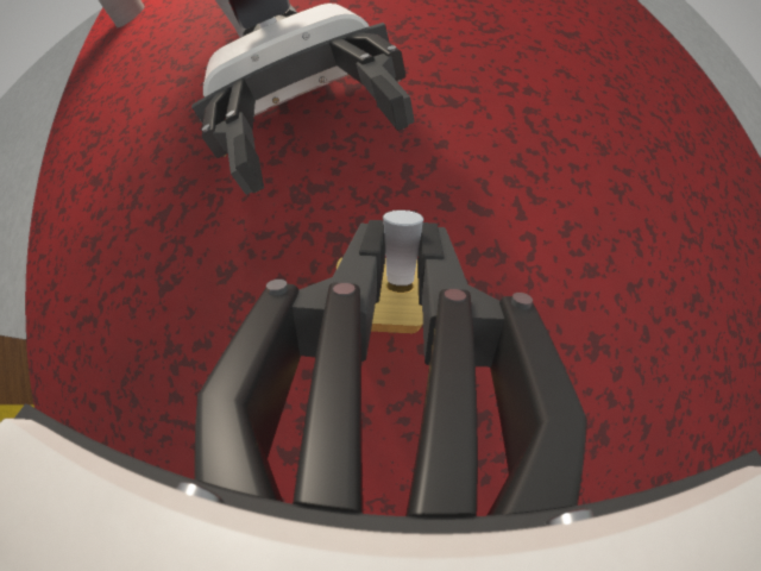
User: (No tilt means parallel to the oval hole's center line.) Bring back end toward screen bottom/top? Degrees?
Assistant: Toward screen bottom, 6°
